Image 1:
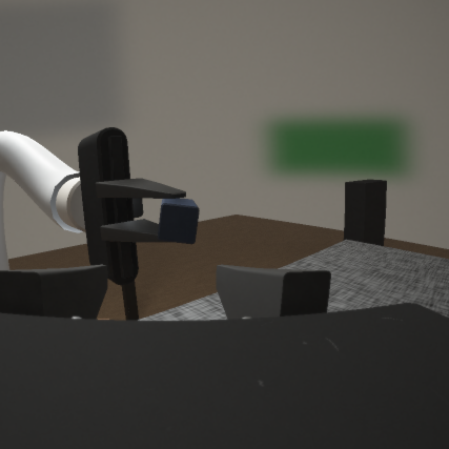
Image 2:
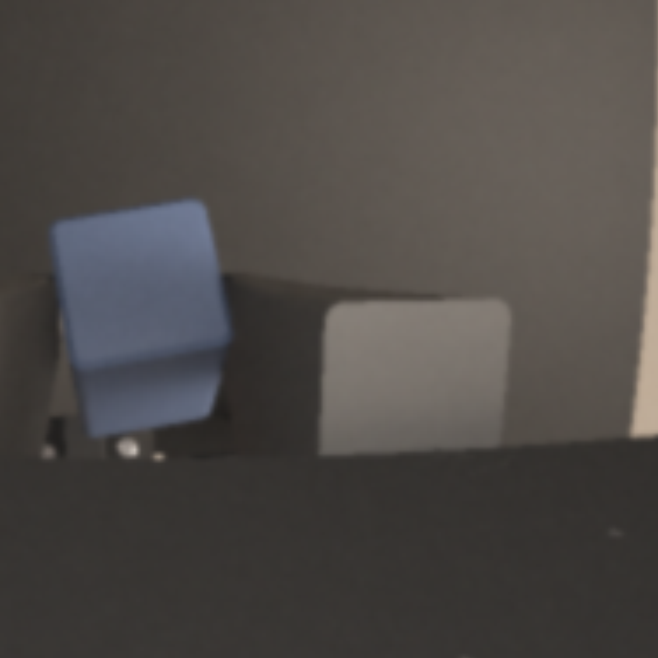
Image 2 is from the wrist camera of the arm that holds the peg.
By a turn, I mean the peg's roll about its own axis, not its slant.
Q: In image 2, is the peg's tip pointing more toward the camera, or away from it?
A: Away

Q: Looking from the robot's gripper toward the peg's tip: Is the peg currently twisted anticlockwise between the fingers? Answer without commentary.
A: Yes
